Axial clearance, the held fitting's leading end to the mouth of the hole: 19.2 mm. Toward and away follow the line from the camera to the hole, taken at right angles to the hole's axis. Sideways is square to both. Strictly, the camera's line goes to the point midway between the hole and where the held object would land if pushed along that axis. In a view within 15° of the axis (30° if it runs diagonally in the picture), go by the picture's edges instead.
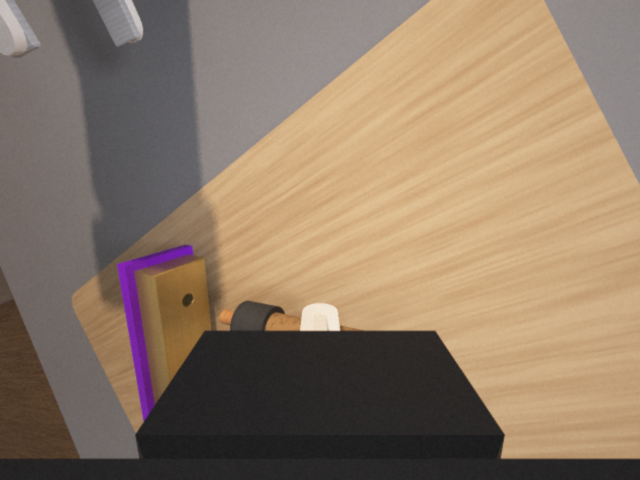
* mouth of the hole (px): (188, 300)
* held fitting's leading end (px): (224, 316)
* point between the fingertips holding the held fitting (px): (320, 332)
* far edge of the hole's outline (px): (192, 301)
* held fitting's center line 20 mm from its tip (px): (269, 327)
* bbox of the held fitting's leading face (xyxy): [219, 309, 228, 323]
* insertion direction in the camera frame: [-0.89, -0.11, 0.44]
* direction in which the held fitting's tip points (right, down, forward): [-0.89, -0.07, 0.45]
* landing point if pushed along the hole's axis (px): (186, 305)

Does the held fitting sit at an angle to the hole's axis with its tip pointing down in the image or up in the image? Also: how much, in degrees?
down, 2 degrees

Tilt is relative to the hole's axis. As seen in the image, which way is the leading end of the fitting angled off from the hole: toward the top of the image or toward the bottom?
bottom
